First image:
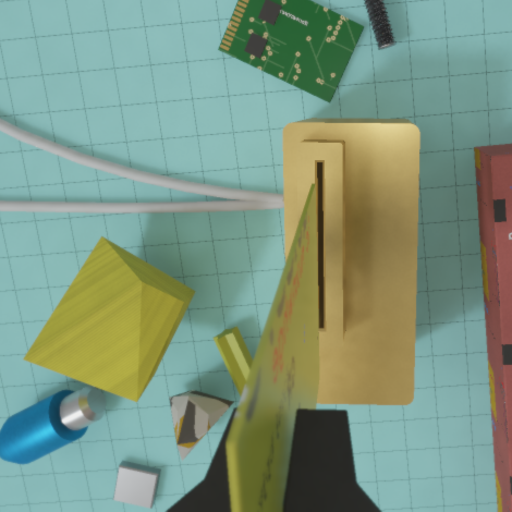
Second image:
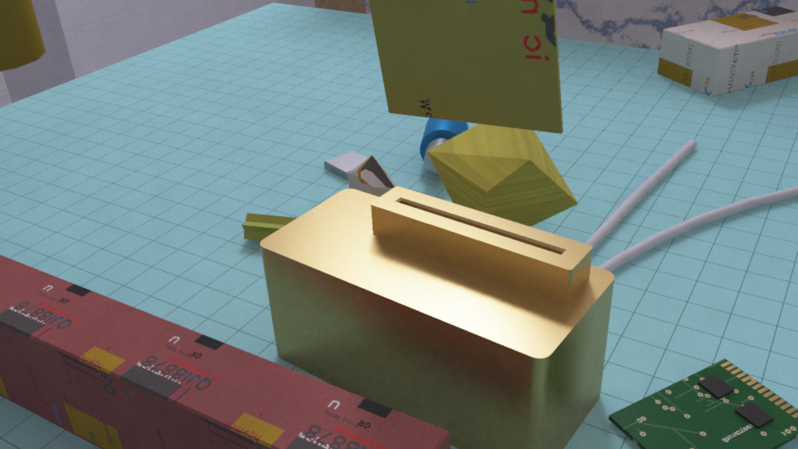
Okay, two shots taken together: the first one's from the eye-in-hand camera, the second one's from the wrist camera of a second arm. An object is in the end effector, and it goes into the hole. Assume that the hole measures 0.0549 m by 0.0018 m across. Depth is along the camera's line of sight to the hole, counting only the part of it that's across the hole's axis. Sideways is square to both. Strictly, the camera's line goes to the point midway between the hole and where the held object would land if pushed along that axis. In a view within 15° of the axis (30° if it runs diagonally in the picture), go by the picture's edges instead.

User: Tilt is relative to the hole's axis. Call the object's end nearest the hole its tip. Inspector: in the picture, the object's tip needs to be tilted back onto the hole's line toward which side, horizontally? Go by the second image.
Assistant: Left

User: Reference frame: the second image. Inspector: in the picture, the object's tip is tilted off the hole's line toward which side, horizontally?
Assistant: Right

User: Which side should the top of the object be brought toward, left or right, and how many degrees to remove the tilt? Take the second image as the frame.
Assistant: Right, 7°

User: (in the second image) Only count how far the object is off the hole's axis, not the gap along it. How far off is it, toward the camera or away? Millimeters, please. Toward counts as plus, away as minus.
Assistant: +2.4 mm

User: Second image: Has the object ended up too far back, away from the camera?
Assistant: No

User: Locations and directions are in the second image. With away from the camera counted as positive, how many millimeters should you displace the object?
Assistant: 2.4 mm

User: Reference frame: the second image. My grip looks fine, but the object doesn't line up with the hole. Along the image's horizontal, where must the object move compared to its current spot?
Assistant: To the right of it.
